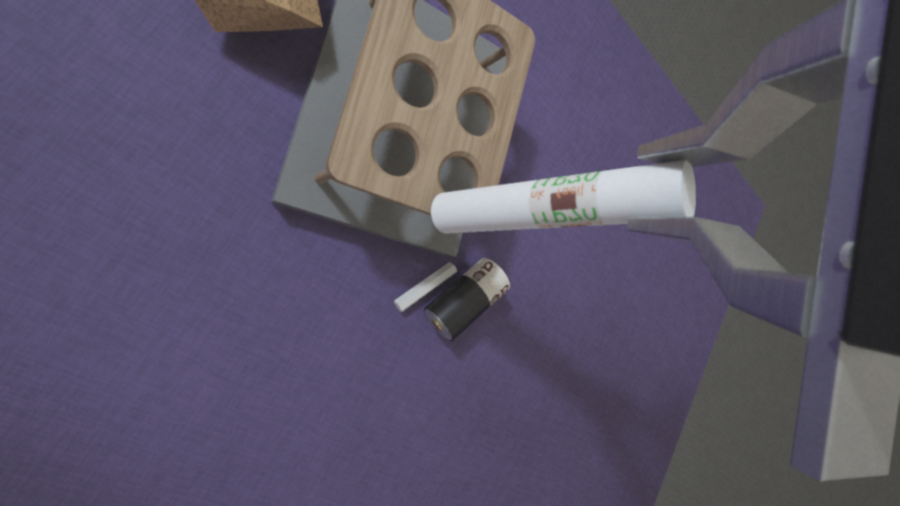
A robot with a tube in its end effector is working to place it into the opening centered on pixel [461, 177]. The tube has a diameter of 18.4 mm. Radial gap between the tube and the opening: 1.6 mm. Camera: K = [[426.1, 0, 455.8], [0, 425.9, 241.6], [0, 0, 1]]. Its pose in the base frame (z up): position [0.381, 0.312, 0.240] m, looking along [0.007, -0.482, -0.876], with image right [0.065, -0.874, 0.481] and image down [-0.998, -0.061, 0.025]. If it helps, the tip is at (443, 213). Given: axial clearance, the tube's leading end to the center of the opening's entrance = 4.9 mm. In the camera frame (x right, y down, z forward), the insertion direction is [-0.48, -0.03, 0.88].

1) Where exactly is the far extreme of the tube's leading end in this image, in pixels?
(455, 210)
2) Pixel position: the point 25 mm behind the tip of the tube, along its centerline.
(487, 209)
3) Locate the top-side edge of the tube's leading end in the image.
(441, 195)
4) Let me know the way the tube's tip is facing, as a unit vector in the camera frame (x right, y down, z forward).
[-0.76, 0.03, 0.65]
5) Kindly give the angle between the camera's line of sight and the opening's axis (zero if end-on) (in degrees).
30
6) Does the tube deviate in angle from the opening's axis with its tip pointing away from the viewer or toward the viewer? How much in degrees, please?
21° toward
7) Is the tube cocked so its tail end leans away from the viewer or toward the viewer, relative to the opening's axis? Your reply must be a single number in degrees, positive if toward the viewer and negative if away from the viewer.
-21
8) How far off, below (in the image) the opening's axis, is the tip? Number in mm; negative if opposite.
15.1
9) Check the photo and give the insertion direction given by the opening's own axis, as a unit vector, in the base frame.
[0.00, 0.00, -1.00]
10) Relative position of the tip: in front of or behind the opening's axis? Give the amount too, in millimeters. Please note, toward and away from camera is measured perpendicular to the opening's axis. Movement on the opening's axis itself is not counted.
15.0 mm in front
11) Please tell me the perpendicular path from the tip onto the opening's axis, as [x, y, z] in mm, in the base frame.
[18.3, -10.9, 0.0]
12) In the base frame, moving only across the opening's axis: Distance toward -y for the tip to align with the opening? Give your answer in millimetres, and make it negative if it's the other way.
10.9
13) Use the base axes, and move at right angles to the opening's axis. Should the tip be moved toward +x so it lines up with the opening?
yes
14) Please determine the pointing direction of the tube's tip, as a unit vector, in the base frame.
[-0.07, 0.35, -0.94]
